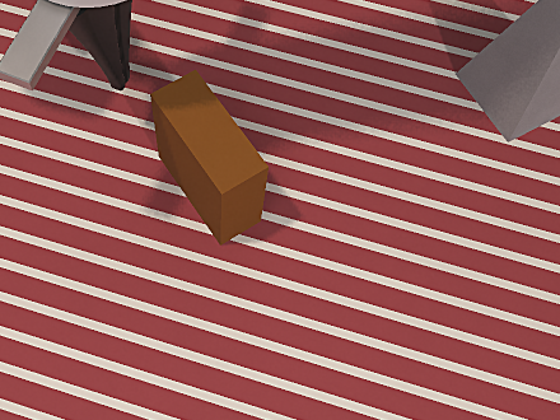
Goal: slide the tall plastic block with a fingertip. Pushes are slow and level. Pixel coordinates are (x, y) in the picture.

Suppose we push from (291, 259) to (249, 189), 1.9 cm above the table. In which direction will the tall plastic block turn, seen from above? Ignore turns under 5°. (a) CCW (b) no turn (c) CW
a
